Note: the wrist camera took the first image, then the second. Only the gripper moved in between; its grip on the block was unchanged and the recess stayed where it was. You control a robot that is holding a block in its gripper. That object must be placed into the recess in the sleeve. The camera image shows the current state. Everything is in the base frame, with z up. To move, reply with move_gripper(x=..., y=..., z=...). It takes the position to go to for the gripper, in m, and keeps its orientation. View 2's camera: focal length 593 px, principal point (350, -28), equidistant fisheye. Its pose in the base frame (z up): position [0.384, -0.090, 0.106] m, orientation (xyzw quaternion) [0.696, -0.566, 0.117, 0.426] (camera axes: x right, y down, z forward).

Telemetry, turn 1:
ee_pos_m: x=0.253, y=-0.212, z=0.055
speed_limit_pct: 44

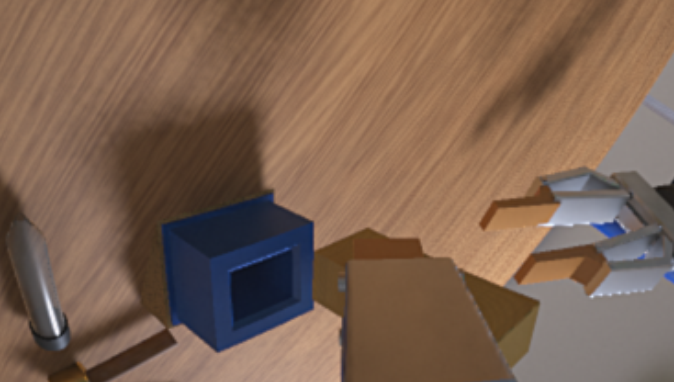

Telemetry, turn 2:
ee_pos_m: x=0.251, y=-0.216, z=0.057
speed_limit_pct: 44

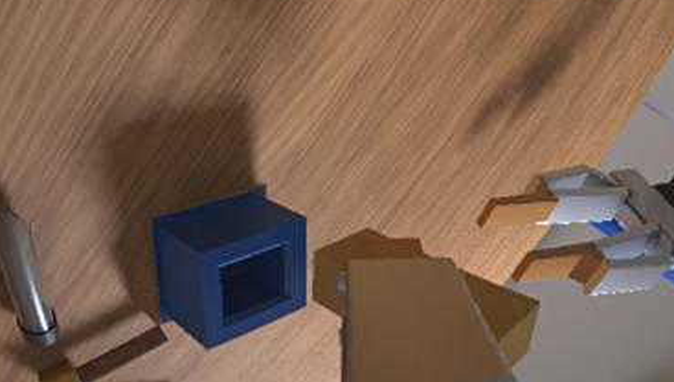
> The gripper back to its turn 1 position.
move_gripper(x=0.253, y=-0.212, z=0.055)
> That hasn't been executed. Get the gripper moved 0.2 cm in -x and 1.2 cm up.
move_gripper(x=0.249, y=-0.216, z=0.069)
